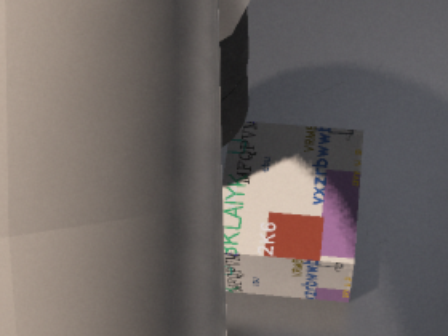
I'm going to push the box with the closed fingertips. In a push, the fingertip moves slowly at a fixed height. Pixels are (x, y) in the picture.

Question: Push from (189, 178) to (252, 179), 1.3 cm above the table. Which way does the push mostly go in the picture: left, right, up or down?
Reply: right

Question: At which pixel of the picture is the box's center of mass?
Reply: (289, 210)

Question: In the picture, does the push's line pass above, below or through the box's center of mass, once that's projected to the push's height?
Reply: Above it

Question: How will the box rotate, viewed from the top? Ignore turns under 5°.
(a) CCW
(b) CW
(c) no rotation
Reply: b
